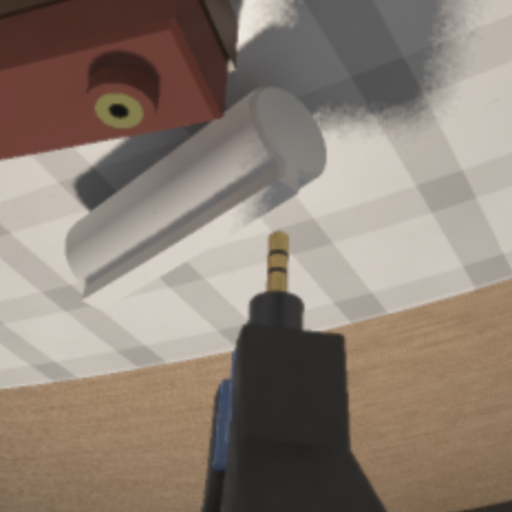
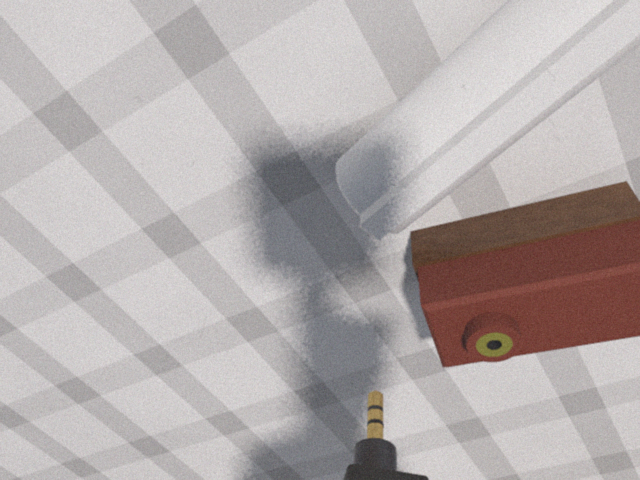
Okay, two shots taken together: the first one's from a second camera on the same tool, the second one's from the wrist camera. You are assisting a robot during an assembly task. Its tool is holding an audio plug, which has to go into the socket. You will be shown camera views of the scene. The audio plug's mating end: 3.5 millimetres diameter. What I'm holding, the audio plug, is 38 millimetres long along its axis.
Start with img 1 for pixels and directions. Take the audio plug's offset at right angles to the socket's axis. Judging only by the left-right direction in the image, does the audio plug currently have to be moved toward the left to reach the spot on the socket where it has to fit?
Yes

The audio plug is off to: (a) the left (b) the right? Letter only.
b

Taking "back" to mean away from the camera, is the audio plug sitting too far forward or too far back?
too far back

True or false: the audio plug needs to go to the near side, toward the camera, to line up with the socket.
True
